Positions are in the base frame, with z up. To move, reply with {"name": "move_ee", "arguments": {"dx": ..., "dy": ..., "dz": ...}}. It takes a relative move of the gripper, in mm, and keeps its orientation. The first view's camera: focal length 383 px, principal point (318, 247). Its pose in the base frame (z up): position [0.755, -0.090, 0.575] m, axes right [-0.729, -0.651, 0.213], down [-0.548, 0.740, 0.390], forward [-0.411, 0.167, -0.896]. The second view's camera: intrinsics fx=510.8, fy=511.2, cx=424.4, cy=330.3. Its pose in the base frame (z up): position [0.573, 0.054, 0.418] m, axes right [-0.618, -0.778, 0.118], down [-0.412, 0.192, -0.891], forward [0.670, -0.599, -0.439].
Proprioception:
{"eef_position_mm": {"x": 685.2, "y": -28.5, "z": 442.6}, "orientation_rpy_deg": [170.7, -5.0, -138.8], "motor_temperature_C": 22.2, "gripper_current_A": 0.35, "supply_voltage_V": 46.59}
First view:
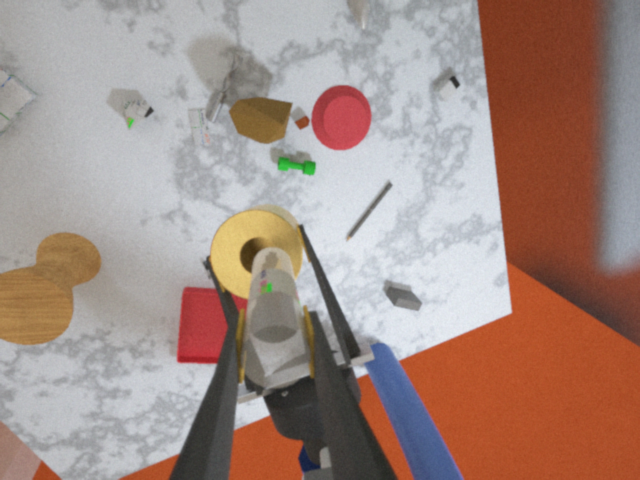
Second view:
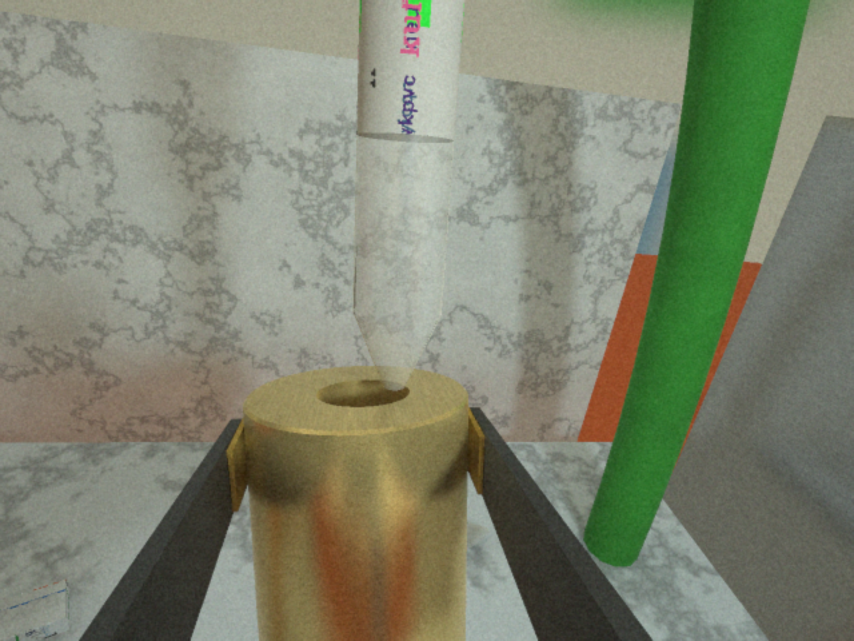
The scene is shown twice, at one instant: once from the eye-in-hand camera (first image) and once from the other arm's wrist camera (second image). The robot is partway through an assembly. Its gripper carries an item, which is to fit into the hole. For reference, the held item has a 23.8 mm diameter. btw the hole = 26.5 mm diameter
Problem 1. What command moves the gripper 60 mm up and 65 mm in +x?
{"name": "move_ee", "arguments": {"dx": 65.0, "dy": 0.0, "dz": 60.0}}
